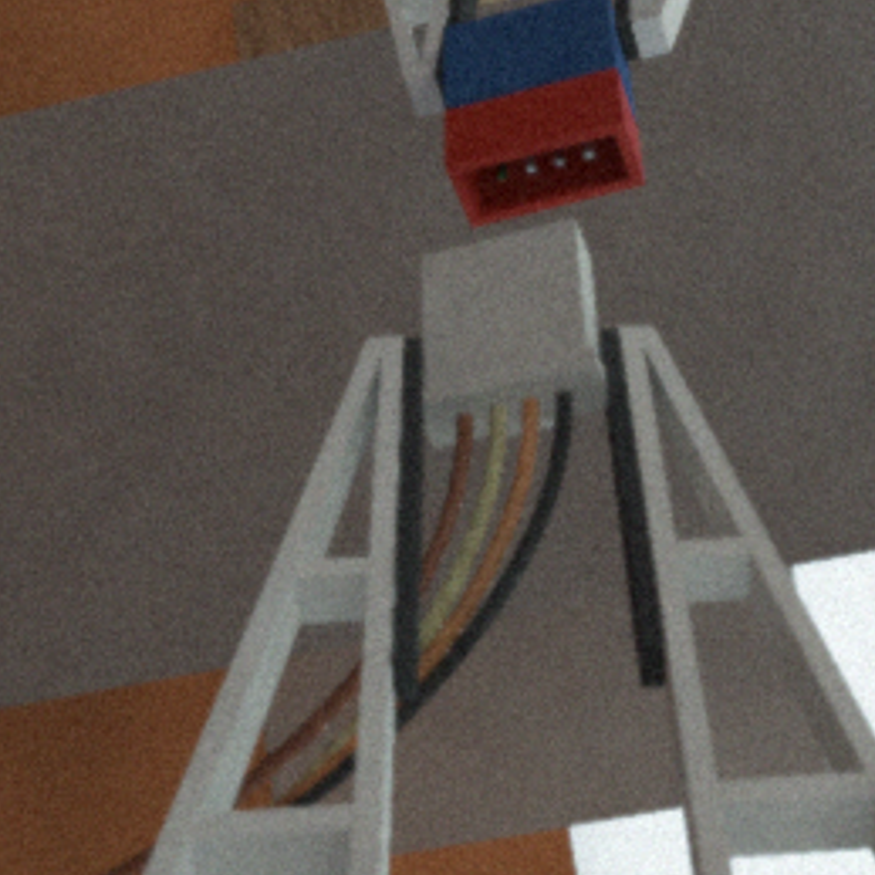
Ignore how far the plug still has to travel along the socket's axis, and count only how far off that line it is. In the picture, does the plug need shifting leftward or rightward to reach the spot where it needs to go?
It needs shifting rightward.
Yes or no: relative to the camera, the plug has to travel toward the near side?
Yes
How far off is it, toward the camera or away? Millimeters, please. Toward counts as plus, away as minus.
-1.7 mm
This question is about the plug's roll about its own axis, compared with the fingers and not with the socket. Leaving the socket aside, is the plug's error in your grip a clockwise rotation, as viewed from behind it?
No
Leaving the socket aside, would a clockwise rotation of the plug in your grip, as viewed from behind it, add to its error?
No
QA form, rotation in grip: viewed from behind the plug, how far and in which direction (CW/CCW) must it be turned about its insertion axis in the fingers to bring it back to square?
16° CW
